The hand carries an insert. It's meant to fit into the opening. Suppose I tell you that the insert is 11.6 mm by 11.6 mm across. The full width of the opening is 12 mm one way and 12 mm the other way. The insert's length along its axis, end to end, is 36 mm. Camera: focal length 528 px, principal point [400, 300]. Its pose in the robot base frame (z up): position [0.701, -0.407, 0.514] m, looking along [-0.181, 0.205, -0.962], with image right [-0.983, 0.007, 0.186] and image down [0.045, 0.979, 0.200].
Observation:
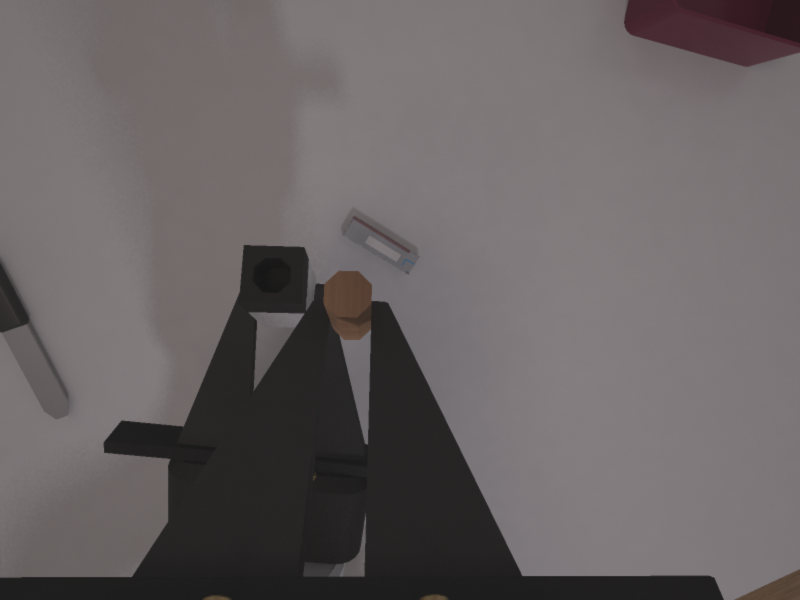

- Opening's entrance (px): [271, 274]
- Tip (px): [352, 321]
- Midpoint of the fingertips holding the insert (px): [350, 305]
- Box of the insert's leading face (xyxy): [333, 302, 371, 340]
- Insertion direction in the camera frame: [-0.06, 0.23, 0.97]
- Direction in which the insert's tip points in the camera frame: [-0.06, 0.23, 0.97]
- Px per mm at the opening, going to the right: 3.1
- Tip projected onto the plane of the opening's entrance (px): [353, 326]

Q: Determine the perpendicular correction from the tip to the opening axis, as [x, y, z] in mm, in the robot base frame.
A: [25.5, -16.5, -10.8]

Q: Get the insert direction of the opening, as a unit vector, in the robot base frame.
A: [-0.11, 0.42, -0.90]

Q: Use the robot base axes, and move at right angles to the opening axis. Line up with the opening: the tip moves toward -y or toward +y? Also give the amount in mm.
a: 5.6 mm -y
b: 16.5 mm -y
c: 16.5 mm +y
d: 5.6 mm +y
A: b

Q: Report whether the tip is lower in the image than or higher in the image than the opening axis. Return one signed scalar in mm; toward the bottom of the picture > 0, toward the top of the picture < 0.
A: 17.3

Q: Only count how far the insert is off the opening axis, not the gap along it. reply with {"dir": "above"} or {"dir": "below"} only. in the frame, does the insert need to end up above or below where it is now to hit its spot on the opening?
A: {"dir": "above"}

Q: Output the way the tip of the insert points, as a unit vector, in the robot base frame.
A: [-0.11, 0.42, -0.90]

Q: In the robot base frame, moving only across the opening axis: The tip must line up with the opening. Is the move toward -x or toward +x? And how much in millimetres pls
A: +x, 25.5 mm
